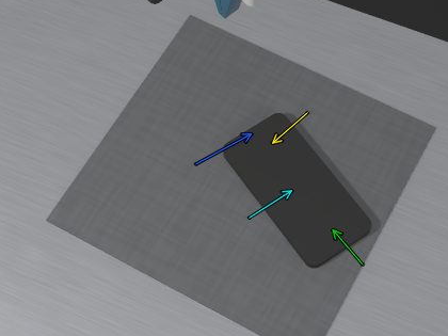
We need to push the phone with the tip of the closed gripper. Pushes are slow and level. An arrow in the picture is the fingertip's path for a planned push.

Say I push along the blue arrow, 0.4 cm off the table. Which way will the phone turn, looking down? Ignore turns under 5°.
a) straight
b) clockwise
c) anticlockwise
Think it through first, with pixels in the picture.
The push goes from (195, 164) to (251, 134).
In the picture, it goes mostly right.
The center of mass is at (295, 187).
The push's line passes above the center of mass.
Pushing right, above the center of mass, turns it clockwise.
Answer: b
